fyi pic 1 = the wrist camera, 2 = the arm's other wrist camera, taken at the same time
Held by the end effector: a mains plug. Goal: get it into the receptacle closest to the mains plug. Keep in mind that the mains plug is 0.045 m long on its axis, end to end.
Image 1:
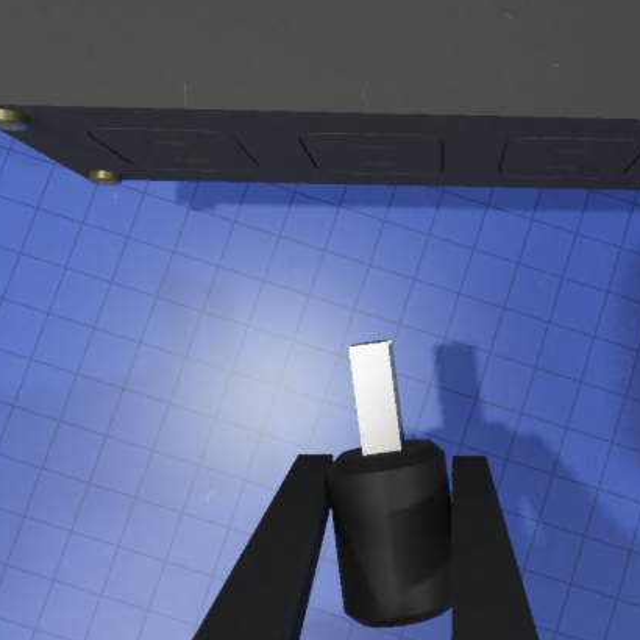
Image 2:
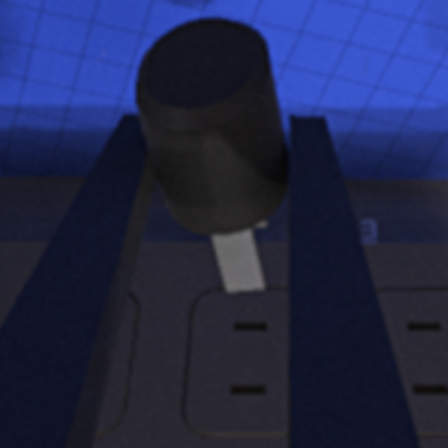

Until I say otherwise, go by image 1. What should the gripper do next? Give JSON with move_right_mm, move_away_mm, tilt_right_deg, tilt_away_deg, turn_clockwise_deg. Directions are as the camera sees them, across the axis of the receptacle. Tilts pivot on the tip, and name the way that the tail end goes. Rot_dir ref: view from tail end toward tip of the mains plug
{"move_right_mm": -0.1, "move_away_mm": -0.1, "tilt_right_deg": -9, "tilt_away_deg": -3, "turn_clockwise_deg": 0}
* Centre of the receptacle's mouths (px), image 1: [375, 155]
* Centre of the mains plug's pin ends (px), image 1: [371, 341]
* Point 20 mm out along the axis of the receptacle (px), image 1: [372, 267]
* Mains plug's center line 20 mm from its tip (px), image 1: [386, 457]
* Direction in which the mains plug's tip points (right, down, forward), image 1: [-0.13, -0.99, 0.06]
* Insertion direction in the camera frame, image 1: [0.01, -0.99, 0.12]
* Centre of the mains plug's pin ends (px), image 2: [247, 255]
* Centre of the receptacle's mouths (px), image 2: [249, 357]
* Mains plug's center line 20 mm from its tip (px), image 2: [228, 177]
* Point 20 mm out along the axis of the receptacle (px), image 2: [248, 298]
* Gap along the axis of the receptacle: 32.8 mm
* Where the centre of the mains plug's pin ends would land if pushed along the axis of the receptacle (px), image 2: [249, 356]
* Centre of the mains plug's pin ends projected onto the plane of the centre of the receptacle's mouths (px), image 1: [376, 155]
